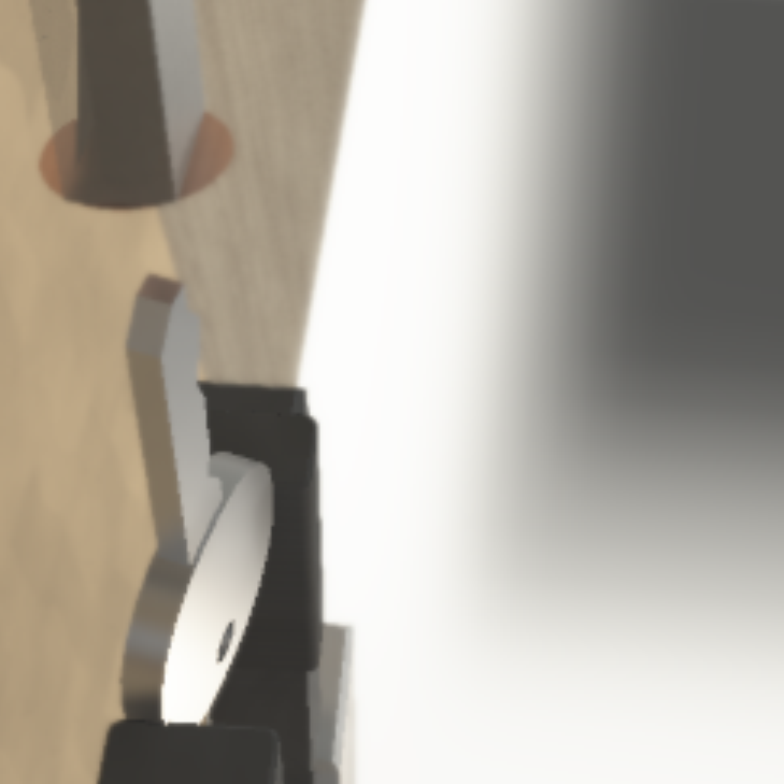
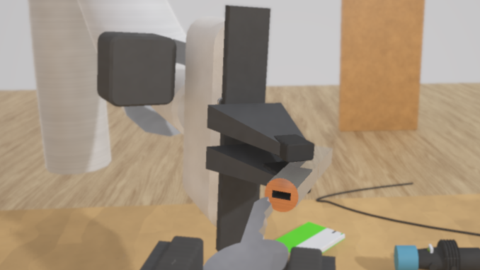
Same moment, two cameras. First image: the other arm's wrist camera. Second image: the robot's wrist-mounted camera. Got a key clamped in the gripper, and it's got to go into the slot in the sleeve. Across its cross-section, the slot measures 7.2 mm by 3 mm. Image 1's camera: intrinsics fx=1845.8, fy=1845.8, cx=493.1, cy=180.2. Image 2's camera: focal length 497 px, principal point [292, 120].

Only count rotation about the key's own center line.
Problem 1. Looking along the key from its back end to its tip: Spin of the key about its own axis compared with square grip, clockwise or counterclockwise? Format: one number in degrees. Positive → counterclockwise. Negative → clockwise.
15.0
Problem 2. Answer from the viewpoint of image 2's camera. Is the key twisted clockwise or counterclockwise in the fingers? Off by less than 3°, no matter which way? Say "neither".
counterclockwise
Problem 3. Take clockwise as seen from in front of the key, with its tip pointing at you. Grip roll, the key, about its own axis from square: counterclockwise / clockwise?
clockwise
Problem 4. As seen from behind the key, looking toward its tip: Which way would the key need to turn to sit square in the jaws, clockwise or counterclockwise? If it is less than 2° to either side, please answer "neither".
clockwise
